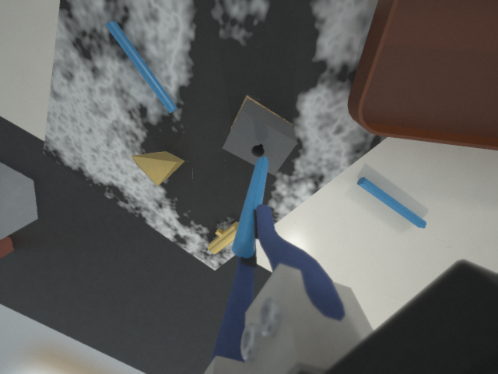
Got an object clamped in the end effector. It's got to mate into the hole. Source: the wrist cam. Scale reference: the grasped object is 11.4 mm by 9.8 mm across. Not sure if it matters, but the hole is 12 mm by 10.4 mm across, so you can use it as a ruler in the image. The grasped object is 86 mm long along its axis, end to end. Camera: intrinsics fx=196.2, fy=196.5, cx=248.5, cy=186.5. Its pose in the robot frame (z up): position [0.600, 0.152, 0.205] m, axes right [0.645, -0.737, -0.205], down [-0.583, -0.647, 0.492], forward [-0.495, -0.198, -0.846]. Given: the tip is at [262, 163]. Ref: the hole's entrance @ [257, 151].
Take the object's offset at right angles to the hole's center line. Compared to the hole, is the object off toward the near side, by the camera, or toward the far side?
Toward the far side, 4.4 mm.
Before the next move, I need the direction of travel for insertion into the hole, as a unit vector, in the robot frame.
[-0.03, 0.13, -0.99]
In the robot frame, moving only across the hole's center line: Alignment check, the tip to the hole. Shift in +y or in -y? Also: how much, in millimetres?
+y, 6.4 mm
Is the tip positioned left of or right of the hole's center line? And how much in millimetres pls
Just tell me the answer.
right, 4.7 mm
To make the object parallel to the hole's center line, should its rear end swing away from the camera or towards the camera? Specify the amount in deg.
away, 1 degree
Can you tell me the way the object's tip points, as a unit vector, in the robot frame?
[-0.01, 0.06, -1.00]
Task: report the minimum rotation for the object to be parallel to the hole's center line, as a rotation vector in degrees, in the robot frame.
[4, 1, 0]
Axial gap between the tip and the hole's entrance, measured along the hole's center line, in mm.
12.1 mm
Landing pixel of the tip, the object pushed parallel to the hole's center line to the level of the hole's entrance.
[262, 156]
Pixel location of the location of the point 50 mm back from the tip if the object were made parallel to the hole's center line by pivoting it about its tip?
[259, 202]
